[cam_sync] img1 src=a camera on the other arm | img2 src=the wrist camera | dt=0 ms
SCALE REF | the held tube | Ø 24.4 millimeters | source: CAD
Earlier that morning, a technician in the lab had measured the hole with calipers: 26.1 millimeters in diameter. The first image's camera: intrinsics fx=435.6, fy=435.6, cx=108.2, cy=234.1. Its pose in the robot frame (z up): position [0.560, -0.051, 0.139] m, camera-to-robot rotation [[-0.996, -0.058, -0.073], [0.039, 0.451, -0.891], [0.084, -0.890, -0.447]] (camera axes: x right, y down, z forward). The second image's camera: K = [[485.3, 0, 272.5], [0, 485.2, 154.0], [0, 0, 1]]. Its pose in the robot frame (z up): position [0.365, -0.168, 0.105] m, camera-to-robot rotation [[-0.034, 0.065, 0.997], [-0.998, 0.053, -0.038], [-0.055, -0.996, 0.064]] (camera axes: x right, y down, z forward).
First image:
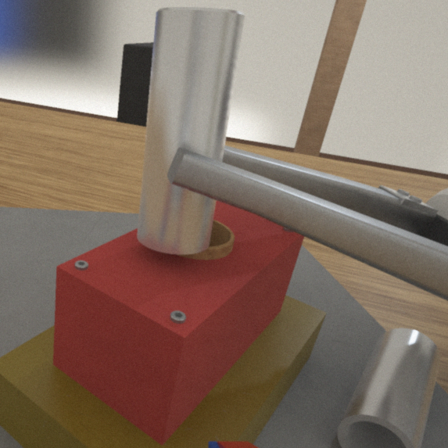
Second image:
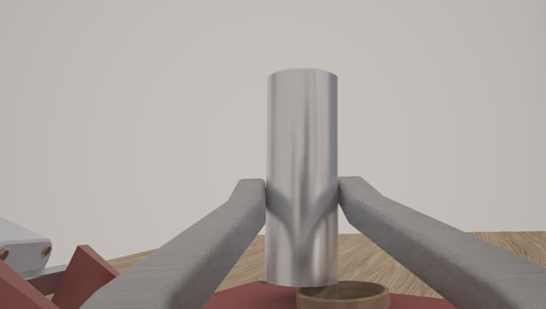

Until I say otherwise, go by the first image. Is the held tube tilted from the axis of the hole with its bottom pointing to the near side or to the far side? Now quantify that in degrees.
Near side, 3 degrees
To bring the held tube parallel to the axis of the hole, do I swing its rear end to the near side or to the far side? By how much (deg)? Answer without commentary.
Near side, 3 degrees
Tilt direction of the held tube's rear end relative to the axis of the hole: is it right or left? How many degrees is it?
Left, 3 degrees
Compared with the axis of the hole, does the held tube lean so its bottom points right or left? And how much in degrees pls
Right, 3 degrees
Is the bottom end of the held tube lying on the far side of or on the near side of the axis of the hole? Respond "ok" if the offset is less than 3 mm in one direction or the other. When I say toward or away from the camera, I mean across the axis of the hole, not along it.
Near side
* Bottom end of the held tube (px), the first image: (172, 238)
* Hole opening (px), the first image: (195, 229)
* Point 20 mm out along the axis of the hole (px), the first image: (205, 177)
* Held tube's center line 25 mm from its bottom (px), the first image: (181, 166)
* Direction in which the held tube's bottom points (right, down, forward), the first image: [-0.05, 0.92, 0.39]
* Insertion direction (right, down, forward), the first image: [-0.08, 0.89, 0.45]
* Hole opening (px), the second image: (342, 289)
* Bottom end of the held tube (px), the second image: (301, 280)
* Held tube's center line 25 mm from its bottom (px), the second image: (301, 204)
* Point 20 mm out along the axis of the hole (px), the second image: (338, 224)
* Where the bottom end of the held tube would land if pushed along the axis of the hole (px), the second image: (301, 285)
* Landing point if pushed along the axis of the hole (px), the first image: (172, 242)
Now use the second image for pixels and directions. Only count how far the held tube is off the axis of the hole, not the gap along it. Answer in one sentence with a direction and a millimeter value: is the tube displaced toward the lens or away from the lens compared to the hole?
It is displaced 9.0 mm away from the lens.
